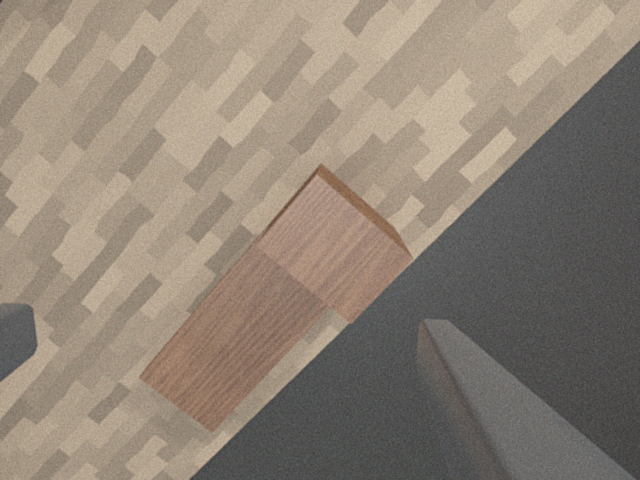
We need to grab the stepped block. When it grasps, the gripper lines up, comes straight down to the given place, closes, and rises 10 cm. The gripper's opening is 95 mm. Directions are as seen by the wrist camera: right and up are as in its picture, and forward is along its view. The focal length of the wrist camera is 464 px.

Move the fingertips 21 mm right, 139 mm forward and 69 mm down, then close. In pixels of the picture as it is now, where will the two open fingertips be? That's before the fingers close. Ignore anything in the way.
(229, 405) and (402, 413)

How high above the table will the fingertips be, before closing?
35 mm

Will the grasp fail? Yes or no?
Yes

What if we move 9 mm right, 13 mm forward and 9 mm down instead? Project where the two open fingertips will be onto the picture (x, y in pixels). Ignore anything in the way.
(95, 350) and (440, 364)

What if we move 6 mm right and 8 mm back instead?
(38, 334) and (450, 350)
